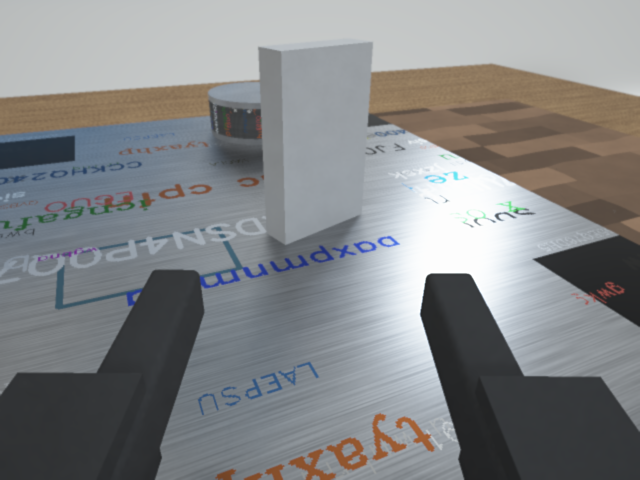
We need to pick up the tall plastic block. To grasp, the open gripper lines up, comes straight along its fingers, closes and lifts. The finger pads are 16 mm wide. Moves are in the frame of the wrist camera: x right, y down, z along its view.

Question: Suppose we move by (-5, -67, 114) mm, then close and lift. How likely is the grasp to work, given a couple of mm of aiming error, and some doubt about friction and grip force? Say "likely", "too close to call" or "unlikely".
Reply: likely

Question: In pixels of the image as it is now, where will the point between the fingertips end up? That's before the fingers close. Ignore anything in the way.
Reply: (306, 141)
